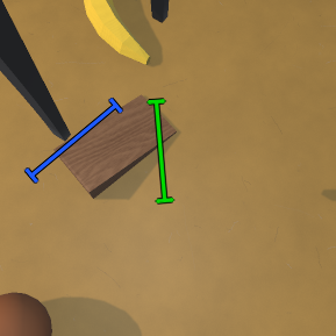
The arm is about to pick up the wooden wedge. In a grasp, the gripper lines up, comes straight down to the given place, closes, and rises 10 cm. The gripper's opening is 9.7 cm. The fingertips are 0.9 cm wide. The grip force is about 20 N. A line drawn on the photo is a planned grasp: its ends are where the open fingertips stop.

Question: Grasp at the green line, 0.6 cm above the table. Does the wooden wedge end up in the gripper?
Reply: No
